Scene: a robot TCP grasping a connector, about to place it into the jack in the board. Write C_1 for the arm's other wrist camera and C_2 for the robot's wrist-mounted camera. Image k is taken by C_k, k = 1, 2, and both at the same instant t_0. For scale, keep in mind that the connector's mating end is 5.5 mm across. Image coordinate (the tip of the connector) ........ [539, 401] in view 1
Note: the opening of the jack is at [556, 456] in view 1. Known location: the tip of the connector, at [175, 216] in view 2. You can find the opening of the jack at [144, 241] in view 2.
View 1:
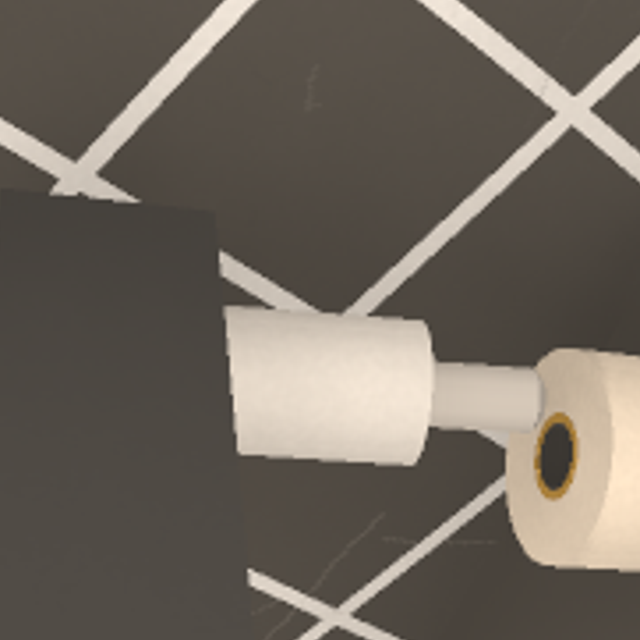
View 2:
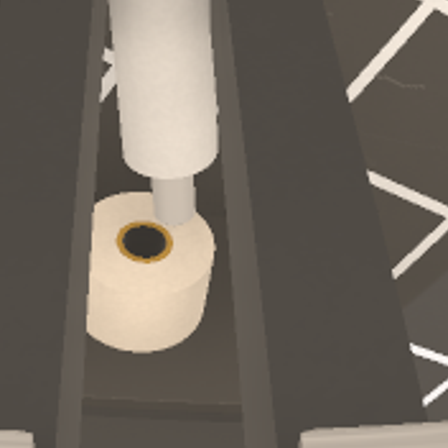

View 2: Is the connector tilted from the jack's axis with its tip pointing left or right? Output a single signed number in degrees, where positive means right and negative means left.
9
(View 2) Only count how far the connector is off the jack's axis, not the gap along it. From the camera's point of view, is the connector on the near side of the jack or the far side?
The far side.
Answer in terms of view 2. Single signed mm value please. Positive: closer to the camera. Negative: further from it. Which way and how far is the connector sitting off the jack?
-2.8
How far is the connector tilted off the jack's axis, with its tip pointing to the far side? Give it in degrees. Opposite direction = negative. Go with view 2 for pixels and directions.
-6
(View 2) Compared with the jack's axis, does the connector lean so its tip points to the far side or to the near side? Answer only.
near side
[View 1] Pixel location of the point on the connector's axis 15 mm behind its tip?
[369, 389]
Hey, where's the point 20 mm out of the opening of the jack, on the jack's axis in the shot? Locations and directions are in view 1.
[344, 436]
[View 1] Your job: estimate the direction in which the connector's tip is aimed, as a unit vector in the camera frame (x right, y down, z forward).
[1.00, 0.07, 0.02]
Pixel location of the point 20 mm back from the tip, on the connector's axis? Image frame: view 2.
[166, 90]
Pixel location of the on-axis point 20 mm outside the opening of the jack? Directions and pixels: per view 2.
[158, 130]
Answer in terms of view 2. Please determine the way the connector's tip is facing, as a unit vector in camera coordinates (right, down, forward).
[0.07, 0.90, 0.44]
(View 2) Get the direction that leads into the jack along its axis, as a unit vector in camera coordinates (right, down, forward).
[-0.09, 0.84, 0.54]
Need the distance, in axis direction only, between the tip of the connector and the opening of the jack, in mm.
2.6
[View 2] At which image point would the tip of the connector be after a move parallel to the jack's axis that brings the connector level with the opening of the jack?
[173, 230]
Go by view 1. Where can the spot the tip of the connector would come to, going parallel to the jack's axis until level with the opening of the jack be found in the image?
[565, 404]
